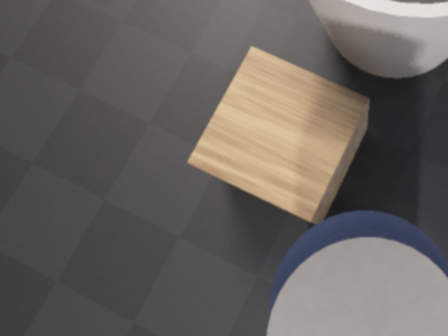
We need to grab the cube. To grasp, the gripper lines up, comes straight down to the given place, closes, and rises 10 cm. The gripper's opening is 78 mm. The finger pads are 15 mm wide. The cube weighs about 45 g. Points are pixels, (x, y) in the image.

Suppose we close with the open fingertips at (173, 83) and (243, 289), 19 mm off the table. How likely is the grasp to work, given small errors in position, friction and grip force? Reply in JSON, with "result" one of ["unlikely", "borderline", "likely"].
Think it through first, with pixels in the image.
Way in: clear.
The fingers overlap it by 24 mm from their tips.
They meet a corner or a slope.
That's too steep for friction to hold.
Answer: {"result": "unlikely"}
